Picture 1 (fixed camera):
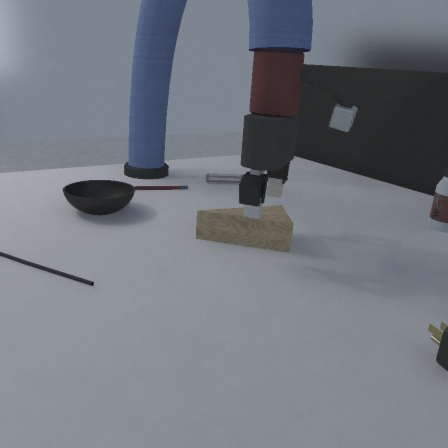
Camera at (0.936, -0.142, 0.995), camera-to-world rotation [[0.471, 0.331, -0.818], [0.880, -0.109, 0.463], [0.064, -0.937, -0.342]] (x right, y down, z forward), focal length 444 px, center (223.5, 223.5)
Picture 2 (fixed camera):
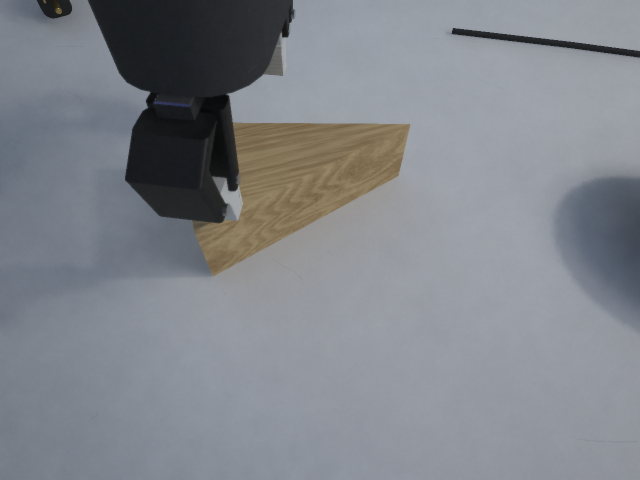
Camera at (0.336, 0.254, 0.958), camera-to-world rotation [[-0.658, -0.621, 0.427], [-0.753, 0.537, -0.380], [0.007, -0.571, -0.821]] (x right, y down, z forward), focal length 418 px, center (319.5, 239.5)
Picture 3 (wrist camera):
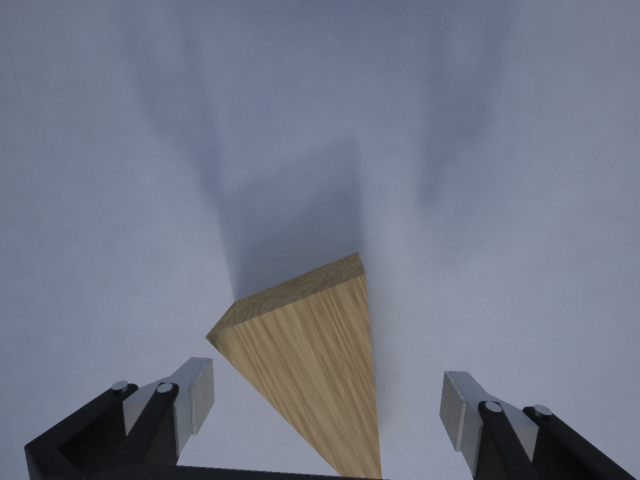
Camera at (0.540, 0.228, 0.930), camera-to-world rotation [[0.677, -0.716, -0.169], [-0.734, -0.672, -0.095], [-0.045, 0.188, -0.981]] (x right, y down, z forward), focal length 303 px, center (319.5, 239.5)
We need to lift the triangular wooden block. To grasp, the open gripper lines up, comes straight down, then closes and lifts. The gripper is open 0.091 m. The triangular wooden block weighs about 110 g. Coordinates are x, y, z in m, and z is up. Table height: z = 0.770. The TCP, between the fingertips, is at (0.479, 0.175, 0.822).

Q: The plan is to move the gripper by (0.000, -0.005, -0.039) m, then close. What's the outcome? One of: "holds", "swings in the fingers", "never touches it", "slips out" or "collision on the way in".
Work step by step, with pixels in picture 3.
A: Open fingertips: (249, 338) and (421, 347)
Their height above the table: 0.013 m
Way in: a finger hits the triangular wooden block at (232, 365).
Answer: collision on the way in
